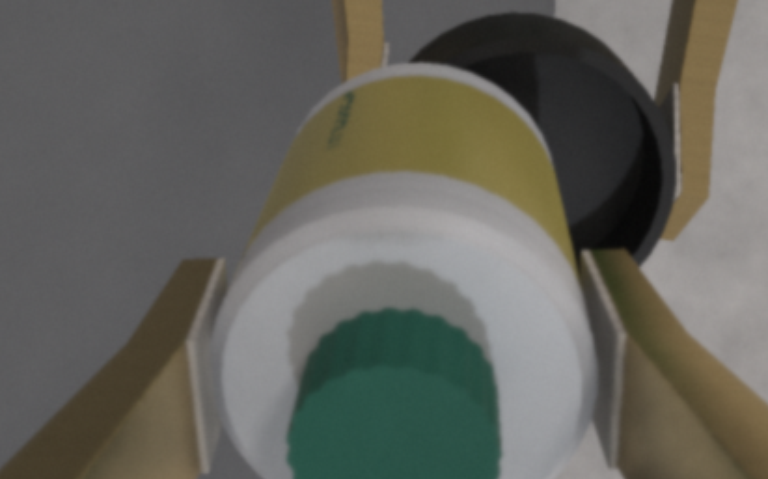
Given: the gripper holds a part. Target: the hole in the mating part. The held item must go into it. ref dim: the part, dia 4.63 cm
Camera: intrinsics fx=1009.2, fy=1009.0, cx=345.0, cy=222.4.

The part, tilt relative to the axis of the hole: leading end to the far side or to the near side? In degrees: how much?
Near side, 2 degrees
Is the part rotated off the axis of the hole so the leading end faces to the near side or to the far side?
Near side
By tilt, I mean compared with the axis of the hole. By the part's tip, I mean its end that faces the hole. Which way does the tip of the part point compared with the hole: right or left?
Right
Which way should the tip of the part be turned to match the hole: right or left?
Left
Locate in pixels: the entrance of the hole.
(522, 188)
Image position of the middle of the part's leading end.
(417, 190)
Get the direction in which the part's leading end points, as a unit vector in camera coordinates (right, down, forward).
[0.10, -0.42, 0.90]
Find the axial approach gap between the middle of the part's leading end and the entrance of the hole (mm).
1 mm
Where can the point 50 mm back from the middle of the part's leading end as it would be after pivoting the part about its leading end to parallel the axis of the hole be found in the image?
(420, 328)
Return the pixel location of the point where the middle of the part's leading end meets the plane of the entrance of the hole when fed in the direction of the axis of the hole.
(417, 187)
